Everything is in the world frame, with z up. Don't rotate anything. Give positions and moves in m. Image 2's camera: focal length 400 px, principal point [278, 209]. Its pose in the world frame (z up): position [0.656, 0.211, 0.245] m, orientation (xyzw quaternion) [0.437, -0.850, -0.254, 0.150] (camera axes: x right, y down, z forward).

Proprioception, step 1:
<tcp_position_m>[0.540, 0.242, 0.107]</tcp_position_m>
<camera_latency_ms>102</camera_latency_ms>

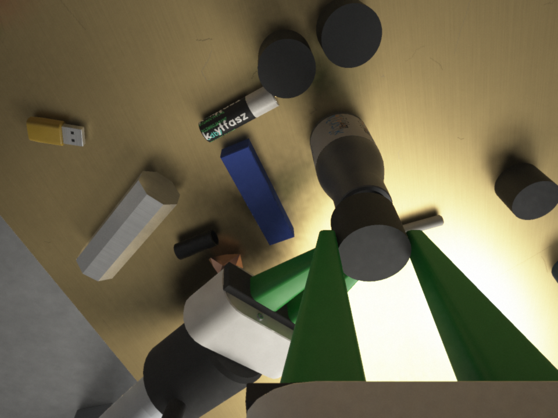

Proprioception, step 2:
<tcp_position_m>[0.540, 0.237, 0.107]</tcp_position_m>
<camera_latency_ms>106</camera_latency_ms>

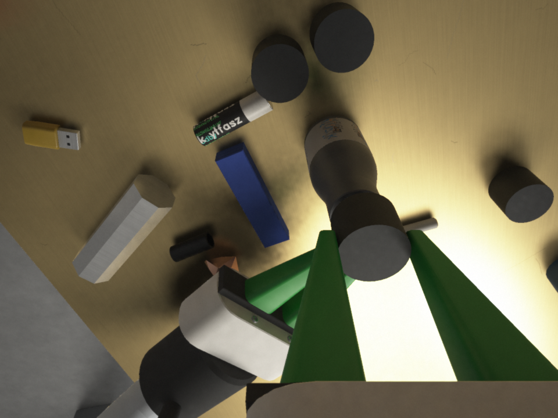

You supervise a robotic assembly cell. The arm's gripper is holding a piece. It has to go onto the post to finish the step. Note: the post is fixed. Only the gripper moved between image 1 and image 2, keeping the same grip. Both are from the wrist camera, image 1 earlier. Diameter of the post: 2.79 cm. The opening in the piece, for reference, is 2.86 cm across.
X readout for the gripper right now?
0.540 m
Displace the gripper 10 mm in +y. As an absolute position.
[0.540, 0.247, 0.107]
